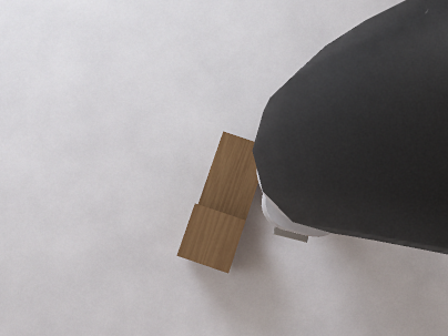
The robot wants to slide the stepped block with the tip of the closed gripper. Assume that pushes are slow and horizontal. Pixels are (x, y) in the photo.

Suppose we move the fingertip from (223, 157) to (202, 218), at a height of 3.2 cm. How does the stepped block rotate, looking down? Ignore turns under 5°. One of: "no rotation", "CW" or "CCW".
CCW
